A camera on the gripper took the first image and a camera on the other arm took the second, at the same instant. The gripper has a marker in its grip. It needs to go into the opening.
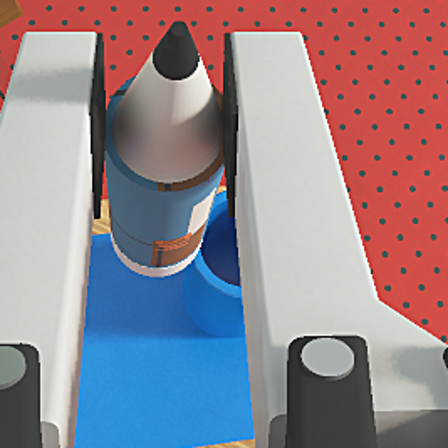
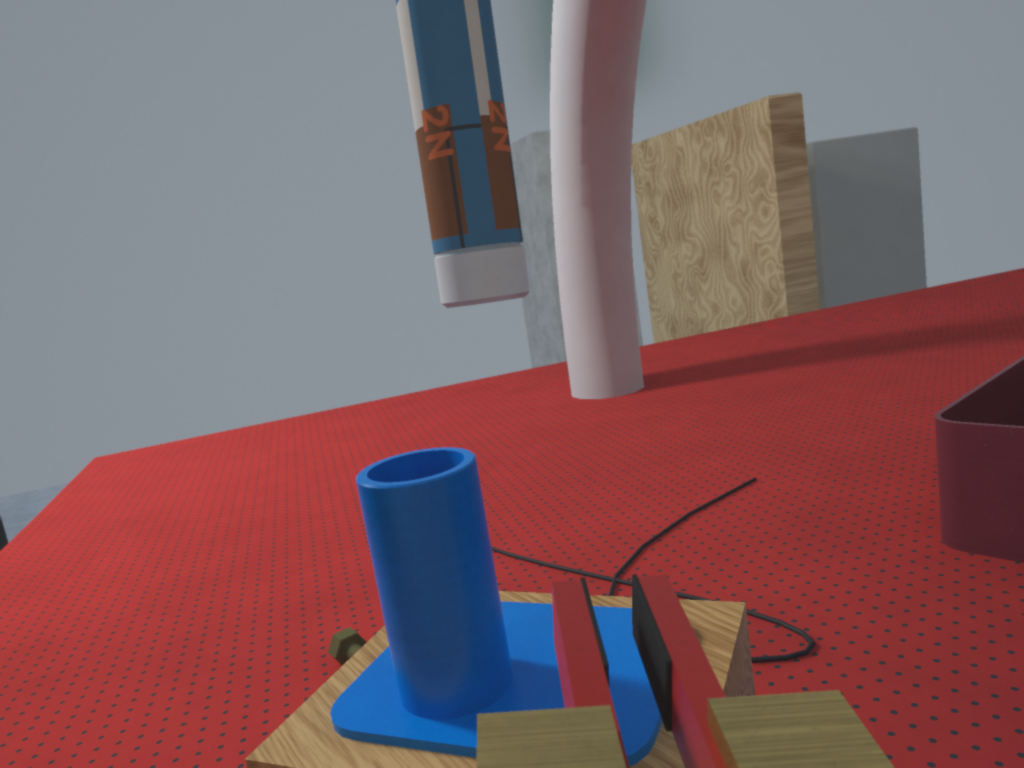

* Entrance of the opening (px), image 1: (245, 241)
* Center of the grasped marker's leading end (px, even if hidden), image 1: (157, 232)
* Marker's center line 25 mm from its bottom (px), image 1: (160, 203)
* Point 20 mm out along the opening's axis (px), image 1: (253, 216)
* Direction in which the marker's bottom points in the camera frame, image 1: [-0.12, 0.33, 0.94]
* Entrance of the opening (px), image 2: (415, 465)
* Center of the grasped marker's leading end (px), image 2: (486, 302)
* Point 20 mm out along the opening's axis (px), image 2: (398, 374)
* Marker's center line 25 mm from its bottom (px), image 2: (468, 174)
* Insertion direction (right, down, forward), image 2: [0.15, 0.97, 0.19]
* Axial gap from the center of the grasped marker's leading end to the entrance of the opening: 32.3 mm
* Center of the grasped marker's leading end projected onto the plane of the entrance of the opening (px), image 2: (511, 456)
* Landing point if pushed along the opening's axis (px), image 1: (156, 270)
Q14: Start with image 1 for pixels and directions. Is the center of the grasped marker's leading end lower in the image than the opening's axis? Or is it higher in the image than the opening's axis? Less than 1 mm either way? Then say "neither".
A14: Lower
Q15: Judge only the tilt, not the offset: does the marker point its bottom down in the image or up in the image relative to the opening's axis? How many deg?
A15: 3° up
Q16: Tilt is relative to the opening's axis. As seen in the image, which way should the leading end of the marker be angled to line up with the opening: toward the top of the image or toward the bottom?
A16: bottom
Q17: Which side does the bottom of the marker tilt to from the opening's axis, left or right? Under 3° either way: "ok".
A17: ok
